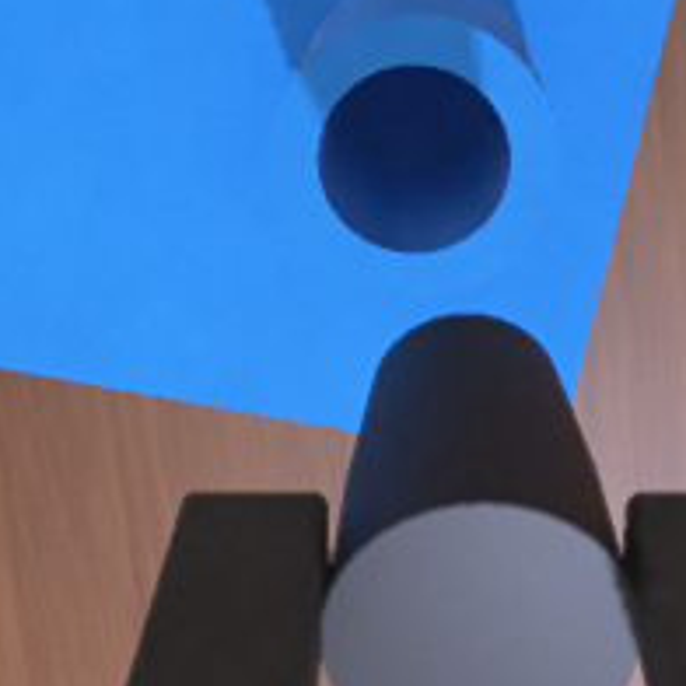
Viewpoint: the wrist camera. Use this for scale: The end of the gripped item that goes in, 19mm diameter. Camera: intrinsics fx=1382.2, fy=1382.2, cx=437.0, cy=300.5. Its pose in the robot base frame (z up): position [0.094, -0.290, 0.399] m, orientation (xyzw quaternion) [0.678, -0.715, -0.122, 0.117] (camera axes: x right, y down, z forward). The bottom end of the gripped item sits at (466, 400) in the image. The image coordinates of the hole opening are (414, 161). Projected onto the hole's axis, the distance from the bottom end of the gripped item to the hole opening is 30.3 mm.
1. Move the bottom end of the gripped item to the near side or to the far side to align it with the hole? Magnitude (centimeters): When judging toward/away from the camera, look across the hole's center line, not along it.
Near side, 1.33 cm
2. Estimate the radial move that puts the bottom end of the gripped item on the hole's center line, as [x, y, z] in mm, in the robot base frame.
[13.5, 4.0, 0.0]
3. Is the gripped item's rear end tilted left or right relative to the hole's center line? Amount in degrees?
0°
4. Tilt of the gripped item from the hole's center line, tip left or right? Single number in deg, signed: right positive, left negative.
0
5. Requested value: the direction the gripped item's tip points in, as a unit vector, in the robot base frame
[0.07, 0.00, -1.00]
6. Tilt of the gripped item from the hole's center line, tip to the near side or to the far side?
Near side
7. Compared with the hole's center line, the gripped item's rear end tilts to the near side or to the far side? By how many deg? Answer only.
Far side, 4°
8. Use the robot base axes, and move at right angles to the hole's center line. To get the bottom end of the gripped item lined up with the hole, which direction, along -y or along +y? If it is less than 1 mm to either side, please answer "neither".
+y
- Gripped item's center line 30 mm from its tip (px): (478, 614)
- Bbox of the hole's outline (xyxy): [317, 64, 510, 253]
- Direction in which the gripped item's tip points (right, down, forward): [-0.01, -0.40, 0.92]
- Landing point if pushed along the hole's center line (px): (459, 284)
